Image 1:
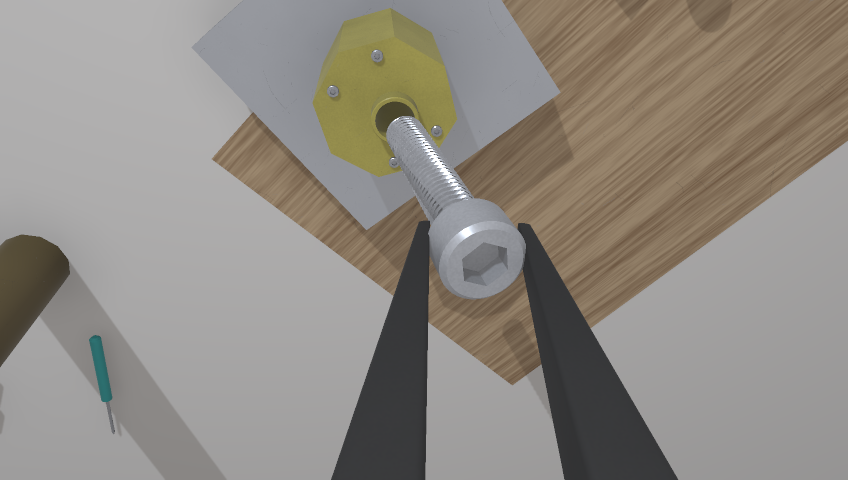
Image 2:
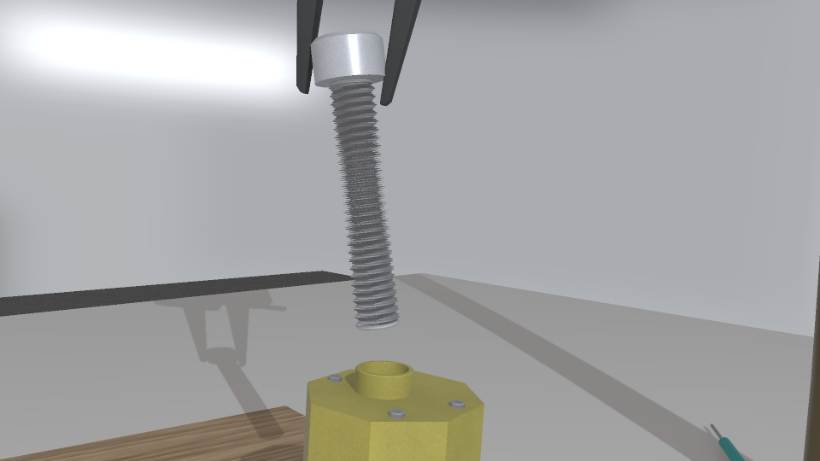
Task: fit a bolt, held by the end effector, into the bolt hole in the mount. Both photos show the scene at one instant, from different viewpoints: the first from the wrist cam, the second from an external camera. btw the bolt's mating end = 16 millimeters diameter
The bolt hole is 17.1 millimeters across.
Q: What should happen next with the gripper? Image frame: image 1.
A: Swing the bolt's back end 10° left, pivoting on its leading end. Move the bolt 3.3 mm left. Then guide it straight in.
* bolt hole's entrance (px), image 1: (395,121)
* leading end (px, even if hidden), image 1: (404,133)
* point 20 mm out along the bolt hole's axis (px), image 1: (396,138)
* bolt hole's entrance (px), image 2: (385,367)
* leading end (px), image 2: (378,325)
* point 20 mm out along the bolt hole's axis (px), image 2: (388,311)
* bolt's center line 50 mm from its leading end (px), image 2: (362,183)
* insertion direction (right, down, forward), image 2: [-0.07, 1.00, 0.07]
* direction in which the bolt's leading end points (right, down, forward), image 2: [0.11, 0.99, 0.06]
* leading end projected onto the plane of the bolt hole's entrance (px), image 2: (375,367)
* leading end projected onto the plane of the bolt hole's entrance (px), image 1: (403,121)
